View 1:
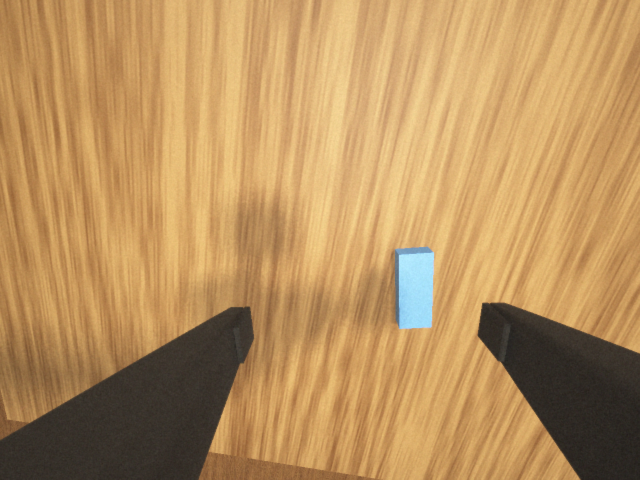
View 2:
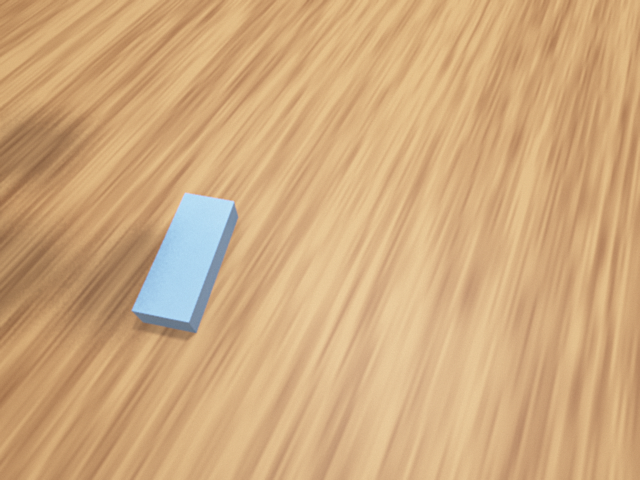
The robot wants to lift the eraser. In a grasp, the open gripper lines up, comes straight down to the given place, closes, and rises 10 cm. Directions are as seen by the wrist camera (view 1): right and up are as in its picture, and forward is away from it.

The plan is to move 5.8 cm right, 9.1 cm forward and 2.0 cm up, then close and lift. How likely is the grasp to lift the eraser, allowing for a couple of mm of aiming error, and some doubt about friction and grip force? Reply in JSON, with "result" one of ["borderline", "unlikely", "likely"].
{"result": "borderline"}

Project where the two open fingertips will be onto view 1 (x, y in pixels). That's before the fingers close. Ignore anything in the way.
(366, 255) and (487, 252)

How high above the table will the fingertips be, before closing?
1.2 cm

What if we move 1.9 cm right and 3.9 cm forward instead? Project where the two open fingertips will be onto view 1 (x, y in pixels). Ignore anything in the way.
(306, 299) and (471, 296)

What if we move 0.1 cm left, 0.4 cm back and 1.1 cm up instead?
(247, 295) and (483, 291)

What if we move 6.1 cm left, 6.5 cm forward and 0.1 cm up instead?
(178, 289) and (313, 286)

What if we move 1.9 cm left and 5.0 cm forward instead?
(240, 295) and (390, 292)

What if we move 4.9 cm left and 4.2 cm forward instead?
(179, 298) and (336, 295)

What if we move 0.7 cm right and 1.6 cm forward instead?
(278, 311) and (475, 308)

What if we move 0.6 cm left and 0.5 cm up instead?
(235, 308) and (461, 304)

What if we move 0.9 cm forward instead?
(258, 315) and (465, 312)
